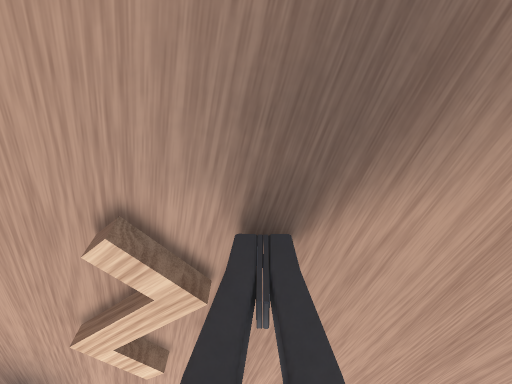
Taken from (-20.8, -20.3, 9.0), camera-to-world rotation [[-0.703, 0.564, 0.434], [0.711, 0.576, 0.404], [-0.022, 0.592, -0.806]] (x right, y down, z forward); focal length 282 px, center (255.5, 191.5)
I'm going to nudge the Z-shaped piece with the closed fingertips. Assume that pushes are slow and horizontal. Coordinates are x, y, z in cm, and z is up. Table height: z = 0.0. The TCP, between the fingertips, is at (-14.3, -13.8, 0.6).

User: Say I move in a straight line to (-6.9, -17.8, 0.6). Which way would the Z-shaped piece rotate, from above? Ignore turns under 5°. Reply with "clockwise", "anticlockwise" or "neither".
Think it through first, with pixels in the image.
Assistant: The push goes from (263, 247) to (98, 280).
In the image, it goes mostly left.
The center of mass is at (136, 315).
The push's line passes above the center of mass.
Pushing left, above the center of mass, turns it counterclockwise.
Answer: anticlockwise

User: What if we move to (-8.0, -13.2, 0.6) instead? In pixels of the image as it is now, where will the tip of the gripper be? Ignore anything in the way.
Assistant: (185, 309)
